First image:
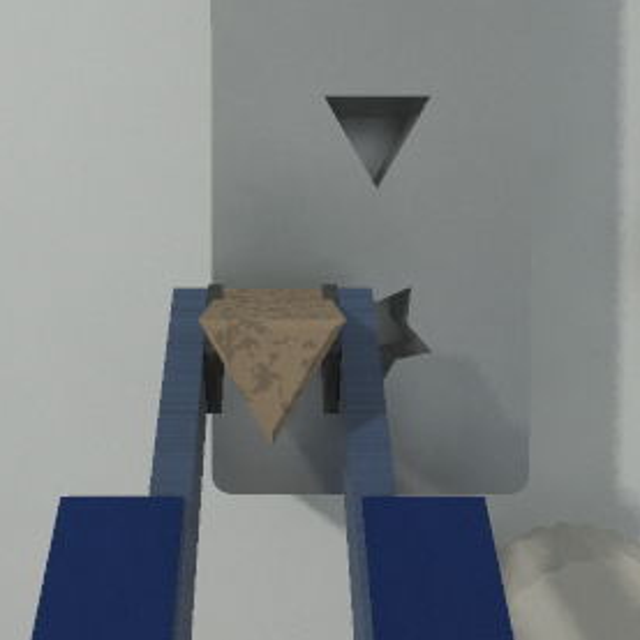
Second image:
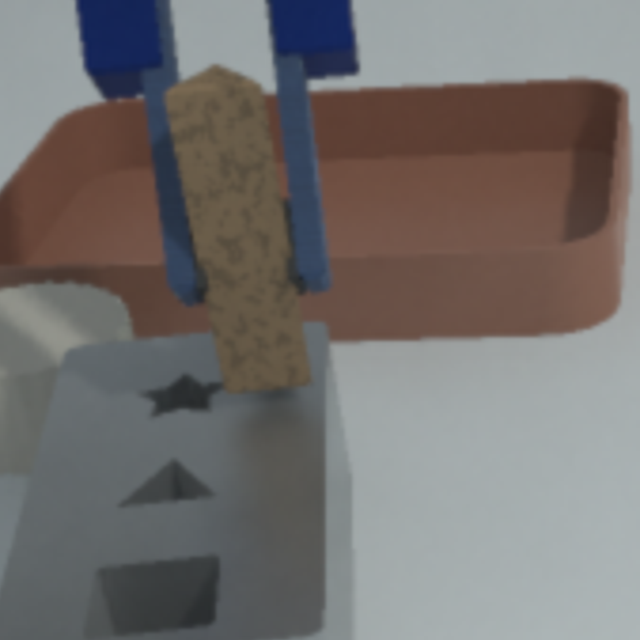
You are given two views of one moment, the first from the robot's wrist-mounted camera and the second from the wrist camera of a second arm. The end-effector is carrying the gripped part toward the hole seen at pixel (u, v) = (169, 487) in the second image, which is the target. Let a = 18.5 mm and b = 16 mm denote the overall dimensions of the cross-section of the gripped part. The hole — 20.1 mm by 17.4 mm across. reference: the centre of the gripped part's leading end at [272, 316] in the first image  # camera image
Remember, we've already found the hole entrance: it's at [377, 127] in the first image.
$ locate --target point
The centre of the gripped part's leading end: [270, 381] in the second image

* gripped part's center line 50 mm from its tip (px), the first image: [272, 350]
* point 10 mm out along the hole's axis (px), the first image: [383, 119]
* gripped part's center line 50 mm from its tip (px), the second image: [225, 142]
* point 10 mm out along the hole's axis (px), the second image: [158, 442]
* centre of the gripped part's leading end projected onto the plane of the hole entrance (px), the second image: [272, 393]
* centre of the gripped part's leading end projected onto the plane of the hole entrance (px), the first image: [272, 315]
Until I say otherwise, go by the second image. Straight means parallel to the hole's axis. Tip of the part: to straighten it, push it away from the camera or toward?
Away
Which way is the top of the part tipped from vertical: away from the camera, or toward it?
away
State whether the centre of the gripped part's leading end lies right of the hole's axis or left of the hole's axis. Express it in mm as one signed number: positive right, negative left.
24.6
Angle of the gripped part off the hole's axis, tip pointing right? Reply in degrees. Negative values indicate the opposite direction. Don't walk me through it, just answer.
0
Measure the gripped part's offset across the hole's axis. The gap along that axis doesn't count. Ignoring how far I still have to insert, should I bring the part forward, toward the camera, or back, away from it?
I should bring it forward.
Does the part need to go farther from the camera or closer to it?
Closer to the camera, by 32.0 mm.
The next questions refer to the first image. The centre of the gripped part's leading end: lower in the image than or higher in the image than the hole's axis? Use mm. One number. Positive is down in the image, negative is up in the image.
35.3
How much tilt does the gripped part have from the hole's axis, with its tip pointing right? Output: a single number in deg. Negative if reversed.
0
